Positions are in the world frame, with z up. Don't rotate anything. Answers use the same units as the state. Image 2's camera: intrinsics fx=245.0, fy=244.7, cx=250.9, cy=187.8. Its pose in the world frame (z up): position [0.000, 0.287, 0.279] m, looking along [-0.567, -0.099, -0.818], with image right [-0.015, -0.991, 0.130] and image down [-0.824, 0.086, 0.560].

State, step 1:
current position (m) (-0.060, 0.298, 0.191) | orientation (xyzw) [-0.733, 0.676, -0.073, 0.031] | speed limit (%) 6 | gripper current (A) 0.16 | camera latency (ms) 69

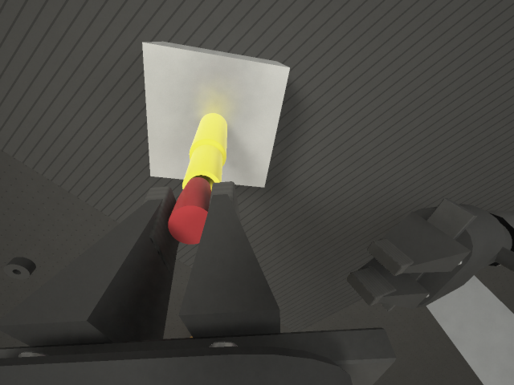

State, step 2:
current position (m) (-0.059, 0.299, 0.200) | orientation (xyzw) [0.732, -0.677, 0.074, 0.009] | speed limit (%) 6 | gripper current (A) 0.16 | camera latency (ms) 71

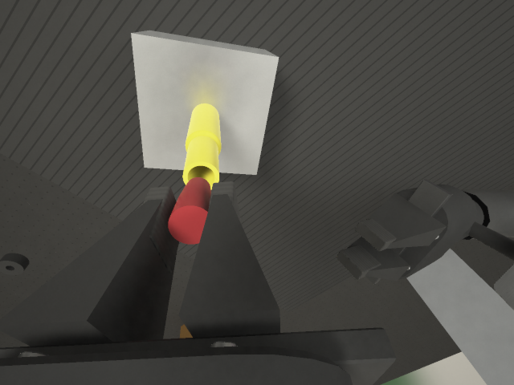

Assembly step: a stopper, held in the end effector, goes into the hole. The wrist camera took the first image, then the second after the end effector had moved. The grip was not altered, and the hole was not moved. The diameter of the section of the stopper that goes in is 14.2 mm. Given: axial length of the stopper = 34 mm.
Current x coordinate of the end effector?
-0.059 m

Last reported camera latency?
71 ms

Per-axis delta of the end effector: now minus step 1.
(0.001, 0.001, 0.009)
